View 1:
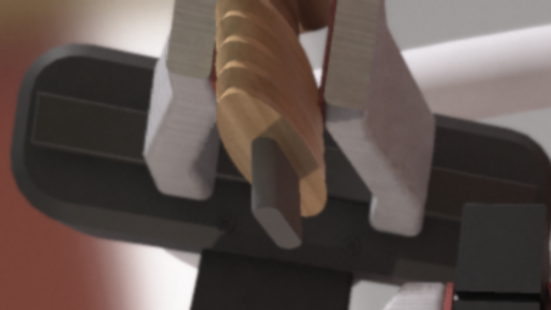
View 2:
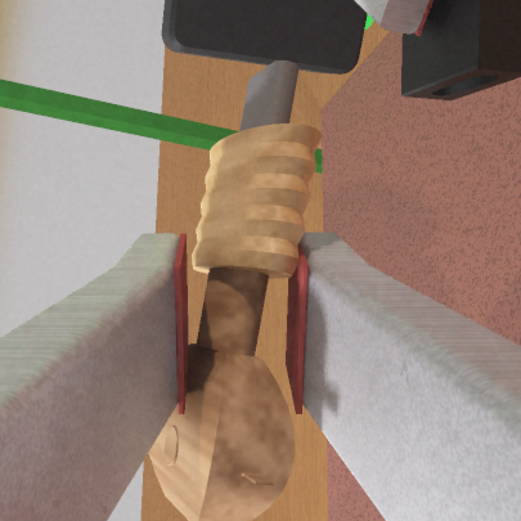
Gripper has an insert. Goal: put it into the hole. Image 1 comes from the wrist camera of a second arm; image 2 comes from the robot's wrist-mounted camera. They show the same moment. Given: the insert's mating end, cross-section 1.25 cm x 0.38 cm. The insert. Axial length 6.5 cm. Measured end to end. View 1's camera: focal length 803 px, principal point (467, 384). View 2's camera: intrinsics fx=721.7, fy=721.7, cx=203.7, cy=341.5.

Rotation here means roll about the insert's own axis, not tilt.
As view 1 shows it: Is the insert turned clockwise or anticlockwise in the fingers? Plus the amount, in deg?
20° anticlockwise
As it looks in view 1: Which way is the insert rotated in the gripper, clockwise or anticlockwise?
anticlockwise
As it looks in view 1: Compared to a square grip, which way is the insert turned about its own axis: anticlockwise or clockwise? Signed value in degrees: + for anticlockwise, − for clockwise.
+20
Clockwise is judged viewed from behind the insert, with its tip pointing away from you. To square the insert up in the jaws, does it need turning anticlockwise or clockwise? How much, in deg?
20° anticlockwise
